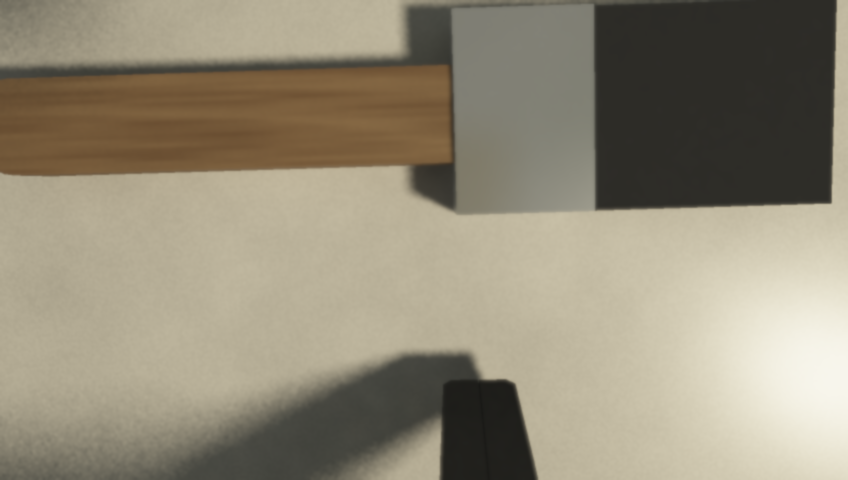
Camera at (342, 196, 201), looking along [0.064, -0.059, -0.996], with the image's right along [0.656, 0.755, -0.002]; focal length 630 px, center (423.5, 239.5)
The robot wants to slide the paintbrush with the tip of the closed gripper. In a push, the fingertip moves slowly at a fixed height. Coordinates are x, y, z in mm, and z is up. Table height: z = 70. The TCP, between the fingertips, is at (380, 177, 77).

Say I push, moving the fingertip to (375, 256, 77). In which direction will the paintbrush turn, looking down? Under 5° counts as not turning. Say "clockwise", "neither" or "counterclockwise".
counterclockwise

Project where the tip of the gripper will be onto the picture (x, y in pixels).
(769, 109)

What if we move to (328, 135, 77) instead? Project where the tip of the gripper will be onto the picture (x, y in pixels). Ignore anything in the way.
(149, 333)
